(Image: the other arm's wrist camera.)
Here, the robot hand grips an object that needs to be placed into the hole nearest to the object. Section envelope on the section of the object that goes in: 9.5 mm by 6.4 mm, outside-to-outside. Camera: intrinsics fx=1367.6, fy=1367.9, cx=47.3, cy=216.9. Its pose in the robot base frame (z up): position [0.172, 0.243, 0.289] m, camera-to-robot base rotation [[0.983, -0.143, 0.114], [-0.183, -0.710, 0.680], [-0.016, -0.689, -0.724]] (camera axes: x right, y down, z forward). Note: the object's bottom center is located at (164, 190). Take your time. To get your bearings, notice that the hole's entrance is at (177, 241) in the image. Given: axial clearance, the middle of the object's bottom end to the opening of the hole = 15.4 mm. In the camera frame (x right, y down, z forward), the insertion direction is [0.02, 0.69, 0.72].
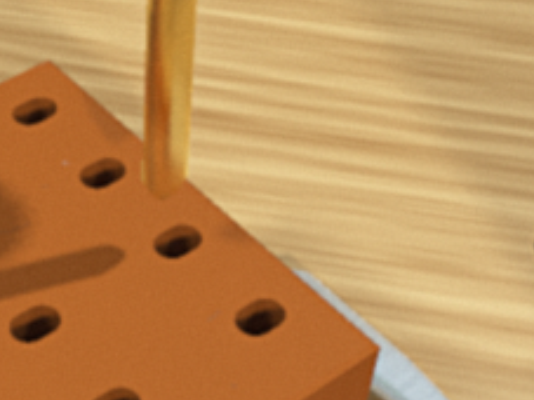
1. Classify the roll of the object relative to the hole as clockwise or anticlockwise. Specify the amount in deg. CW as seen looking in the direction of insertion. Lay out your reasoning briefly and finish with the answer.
Across its bottom, its midline runs from (153, 197) to (175, 184)
Matched to the hole, that would run from (153, 196) to (176, 184)
So it's rolled about 2° anticlockwise
Answer: Anticlockwise, 2°

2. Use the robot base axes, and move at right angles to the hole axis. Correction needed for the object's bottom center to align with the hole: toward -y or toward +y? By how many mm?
0.0 mm

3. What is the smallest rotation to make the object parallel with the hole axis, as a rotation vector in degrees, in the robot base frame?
[1, 1, 0]

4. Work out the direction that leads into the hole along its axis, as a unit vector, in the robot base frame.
[0.00, 0.00, -1.00]

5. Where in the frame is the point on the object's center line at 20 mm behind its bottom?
(167, 113)

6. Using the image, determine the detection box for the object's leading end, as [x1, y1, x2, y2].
[151, 181, 178, 199]

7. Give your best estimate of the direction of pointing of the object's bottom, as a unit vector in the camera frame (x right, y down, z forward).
[0.03, 0.70, 0.71]

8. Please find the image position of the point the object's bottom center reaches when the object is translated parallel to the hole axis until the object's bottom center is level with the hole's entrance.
(161, 243)
